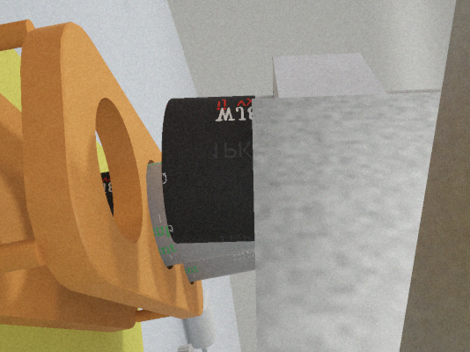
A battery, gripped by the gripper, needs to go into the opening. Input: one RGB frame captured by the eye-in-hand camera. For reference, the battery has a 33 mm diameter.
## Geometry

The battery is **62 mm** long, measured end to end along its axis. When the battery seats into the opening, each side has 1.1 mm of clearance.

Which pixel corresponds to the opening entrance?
(121, 170)
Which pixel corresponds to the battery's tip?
(174, 171)
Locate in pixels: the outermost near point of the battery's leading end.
(160, 174)
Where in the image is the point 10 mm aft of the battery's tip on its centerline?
(217, 169)
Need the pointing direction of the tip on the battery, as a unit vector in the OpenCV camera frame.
[-1.00, 0.03, 0.02]
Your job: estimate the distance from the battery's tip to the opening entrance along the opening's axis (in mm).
13.1
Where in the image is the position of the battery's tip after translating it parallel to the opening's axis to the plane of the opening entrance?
(118, 181)
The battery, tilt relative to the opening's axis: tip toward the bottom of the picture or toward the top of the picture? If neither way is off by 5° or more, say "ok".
up
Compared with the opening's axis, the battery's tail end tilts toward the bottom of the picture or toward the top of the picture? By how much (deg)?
9° down
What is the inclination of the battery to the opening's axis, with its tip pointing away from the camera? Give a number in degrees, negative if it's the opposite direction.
1
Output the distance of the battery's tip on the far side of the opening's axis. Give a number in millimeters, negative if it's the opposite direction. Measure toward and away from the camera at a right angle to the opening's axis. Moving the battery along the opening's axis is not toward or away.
-5.1
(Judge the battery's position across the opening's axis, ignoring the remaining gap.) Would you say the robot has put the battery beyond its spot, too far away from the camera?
No
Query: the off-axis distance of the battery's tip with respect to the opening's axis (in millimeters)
5.6
